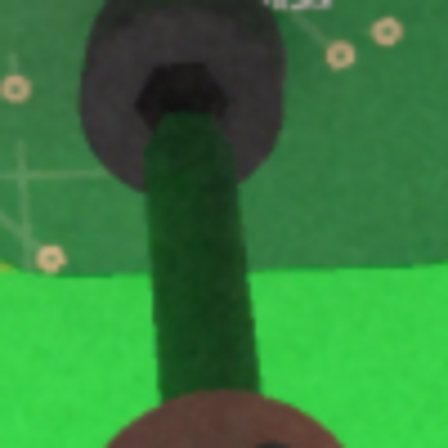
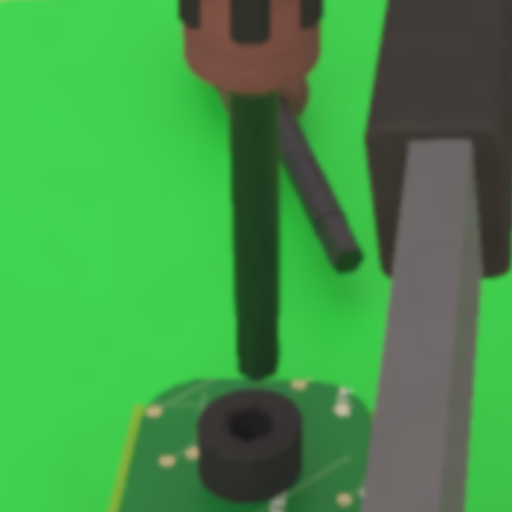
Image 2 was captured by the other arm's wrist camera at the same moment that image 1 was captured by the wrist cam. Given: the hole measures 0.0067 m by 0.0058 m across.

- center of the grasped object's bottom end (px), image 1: [187, 149]
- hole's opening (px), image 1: [181, 107]
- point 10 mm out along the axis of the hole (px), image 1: [175, 167]
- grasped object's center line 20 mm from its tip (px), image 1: [199, 278]
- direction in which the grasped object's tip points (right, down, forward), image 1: [-0.02, -0.56, 0.83]
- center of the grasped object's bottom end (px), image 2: [258, 367]
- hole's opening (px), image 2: [249, 421]
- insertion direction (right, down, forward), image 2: [-0.09, 0.86, 0.50]
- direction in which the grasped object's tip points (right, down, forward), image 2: [-0.10, 0.82, 0.57]
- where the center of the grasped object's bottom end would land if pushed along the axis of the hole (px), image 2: [259, 426]
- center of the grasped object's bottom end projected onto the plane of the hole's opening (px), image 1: [193, 88]

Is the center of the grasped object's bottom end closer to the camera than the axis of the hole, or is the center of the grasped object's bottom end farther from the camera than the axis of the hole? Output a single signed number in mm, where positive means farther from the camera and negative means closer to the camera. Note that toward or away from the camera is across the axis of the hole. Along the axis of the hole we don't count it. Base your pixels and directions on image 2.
-1

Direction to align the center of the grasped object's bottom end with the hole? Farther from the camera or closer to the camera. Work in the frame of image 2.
farther

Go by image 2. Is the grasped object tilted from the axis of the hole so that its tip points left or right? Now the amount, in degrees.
0°

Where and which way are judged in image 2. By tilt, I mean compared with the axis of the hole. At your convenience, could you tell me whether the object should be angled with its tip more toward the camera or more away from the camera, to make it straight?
Toward

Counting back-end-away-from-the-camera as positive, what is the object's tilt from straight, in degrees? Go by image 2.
-4 degrees

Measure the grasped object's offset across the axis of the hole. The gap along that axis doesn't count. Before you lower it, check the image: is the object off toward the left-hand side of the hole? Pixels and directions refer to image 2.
No

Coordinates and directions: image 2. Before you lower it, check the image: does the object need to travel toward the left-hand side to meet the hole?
Yes

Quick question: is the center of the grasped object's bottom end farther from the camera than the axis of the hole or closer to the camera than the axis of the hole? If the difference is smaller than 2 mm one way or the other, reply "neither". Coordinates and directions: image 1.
neither

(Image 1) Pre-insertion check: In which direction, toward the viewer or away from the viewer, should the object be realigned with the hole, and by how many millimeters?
Away from the viewer, 1 mm
